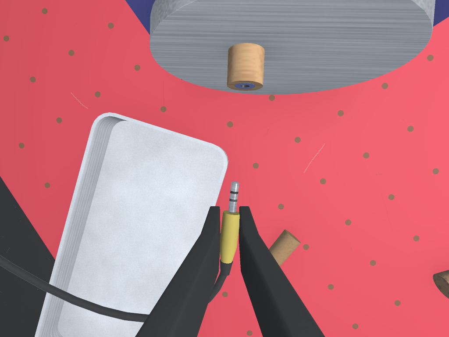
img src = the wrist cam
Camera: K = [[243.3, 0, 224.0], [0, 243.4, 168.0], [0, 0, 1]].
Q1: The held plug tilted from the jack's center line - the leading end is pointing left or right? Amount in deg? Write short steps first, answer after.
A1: Leading end at [235, 181]
30 mm back along its center line: [227, 247]
If it were straight, that would be at [232, 247]
The difference has a component of 4.8 px left
At about 2.2 px/mm, that's 4.8 / 2.2 = 2.2 mm
Its tail end leans asin(2.2 / 30) = 4° that way, so its leading end points right
Answer: right, 4 degrees
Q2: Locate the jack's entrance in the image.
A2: [244, 86]
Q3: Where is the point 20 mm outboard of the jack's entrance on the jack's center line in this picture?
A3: [242, 131]
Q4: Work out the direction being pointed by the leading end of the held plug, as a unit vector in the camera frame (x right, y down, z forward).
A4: [0.11, -0.99, -0.06]
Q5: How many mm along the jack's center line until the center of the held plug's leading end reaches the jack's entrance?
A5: 42.6 mm
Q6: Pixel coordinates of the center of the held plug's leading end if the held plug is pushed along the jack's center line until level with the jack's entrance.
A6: [239, 84]
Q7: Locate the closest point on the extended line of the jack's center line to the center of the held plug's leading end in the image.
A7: [240, 181]
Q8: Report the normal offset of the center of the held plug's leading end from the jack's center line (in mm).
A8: 3.0 mm
